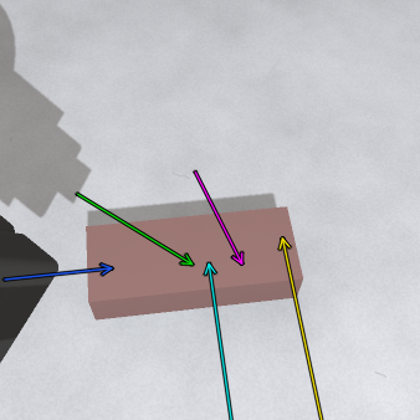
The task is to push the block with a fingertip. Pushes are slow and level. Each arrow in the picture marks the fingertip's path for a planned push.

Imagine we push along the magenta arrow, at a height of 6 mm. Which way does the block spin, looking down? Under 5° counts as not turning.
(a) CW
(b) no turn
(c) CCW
a
